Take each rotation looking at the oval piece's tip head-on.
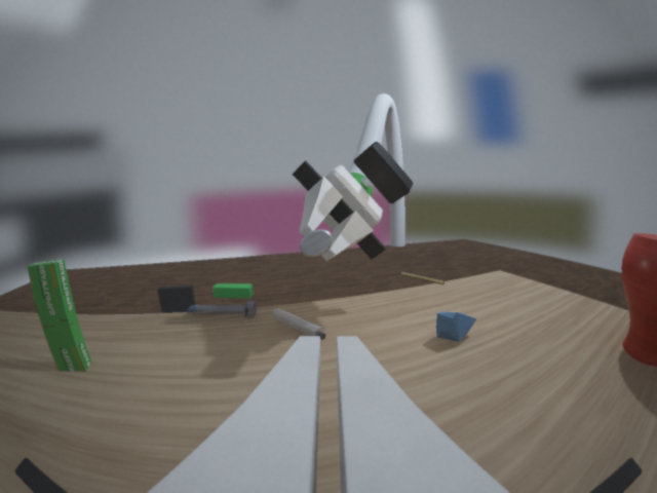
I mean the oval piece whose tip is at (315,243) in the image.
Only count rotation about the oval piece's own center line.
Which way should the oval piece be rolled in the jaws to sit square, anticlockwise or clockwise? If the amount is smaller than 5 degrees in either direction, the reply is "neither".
anticlockwise
